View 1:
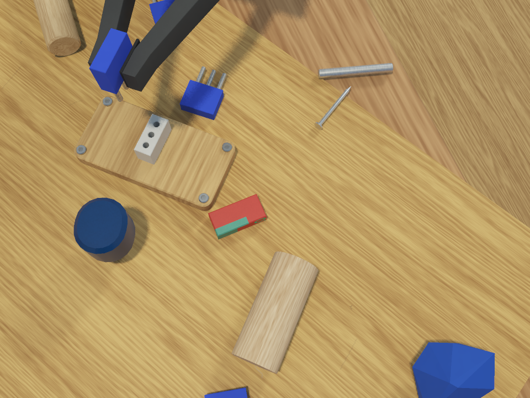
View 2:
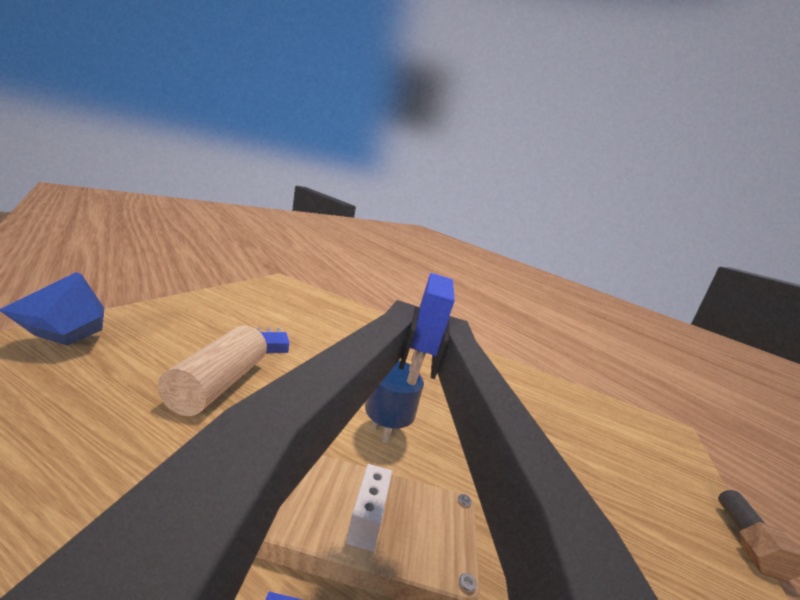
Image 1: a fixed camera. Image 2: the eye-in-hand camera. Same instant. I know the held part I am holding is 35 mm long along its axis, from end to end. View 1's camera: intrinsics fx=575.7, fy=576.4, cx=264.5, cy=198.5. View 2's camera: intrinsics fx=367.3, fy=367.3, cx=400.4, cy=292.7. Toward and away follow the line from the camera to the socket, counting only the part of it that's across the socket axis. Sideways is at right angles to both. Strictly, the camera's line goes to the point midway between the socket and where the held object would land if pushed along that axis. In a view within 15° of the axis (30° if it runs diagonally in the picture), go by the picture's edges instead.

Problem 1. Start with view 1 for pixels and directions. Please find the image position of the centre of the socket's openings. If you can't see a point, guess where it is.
[151, 134]
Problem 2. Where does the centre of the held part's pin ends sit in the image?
[126, 87]
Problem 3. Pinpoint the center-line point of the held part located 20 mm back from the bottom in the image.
[116, 66]
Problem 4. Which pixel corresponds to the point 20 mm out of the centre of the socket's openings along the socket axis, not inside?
[145, 120]
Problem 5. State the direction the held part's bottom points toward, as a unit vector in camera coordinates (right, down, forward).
[0.04, 0.35, 0.94]
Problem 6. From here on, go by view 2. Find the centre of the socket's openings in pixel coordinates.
[373, 490]
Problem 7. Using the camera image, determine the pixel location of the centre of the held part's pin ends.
[413, 370]
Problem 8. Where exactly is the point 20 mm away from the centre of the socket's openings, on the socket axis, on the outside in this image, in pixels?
[382, 452]
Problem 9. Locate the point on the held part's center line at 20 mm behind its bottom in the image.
[428, 323]
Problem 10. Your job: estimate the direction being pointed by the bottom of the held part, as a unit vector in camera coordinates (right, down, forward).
[-0.27, 0.91, 0.32]
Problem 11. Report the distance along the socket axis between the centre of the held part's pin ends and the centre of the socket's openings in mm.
59.3 mm
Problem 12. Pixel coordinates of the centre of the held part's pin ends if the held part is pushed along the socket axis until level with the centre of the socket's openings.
[383, 493]
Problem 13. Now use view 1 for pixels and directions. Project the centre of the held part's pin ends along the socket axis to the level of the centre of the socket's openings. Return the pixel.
[145, 132]
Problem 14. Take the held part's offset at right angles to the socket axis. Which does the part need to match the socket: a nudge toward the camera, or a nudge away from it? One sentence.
It needs a nudge toward the camera.
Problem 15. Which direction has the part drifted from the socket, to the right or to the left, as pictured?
It has drifted to the left.
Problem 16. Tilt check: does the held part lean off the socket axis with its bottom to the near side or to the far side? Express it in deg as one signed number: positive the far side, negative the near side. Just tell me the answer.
-3
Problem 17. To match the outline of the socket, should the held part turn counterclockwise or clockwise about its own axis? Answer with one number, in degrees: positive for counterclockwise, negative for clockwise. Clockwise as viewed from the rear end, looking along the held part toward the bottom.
-2
